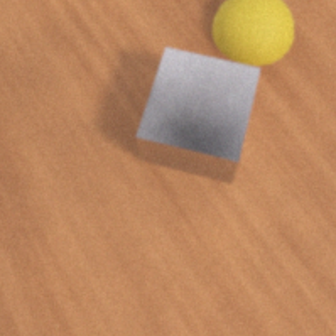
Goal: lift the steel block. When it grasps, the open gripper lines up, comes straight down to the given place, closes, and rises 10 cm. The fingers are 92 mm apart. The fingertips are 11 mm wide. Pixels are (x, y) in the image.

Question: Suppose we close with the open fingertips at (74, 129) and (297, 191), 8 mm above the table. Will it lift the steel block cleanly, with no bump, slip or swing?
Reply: Yes
